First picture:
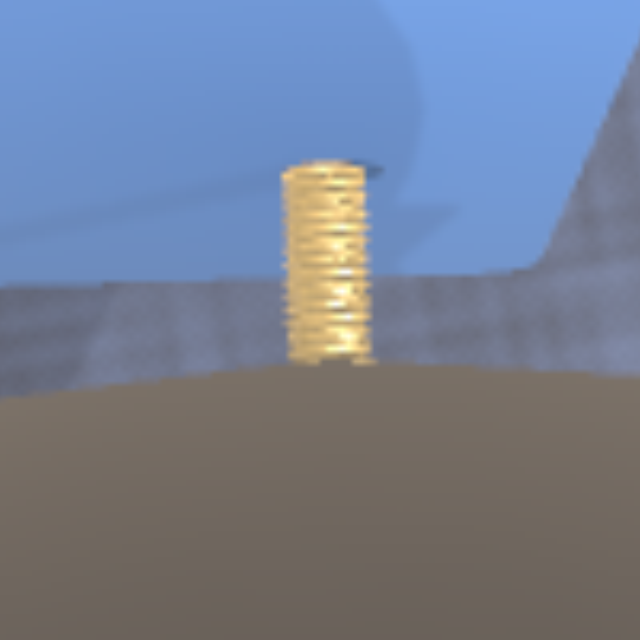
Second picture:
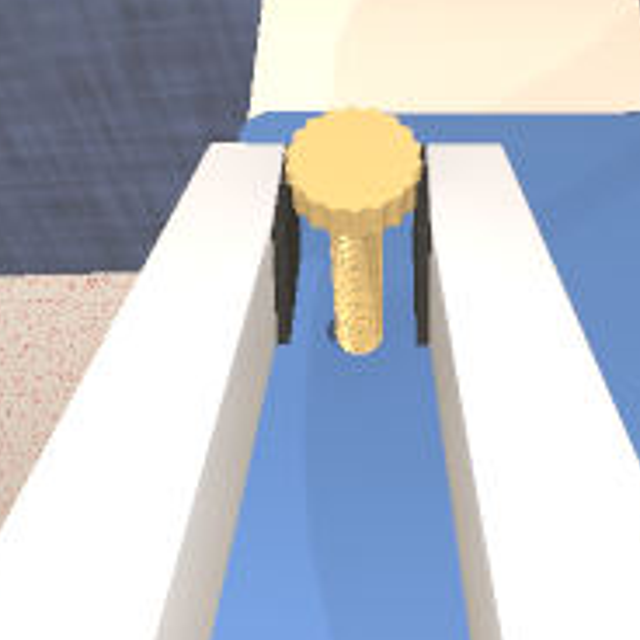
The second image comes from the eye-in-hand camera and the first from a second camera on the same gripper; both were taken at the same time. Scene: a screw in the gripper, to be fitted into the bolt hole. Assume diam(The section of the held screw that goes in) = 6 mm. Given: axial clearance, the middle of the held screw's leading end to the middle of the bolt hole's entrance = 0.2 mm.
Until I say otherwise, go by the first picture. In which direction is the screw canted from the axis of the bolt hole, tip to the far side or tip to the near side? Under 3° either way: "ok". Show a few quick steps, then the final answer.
If it were straight, the screw would be seen about 76° from end-on
It's seen about 75° from end-on
Its back end leans 76 - 75 = 1° to the near side, so its tip points to the far side
Answer: ok
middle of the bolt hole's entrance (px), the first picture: [334, 171]
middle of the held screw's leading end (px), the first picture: [323, 172]
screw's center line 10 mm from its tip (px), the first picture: [328, 312]
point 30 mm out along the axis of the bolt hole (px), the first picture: [345, 598]
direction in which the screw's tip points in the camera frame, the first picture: [-0.03, -0.99, 0.11]
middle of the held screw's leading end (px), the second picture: [359, 335]
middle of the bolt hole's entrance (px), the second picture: [353, 331]
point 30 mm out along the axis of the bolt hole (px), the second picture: [350, 185]
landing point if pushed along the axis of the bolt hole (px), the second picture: [359, 336]
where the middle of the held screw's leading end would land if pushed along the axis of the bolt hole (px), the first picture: [323, 169]
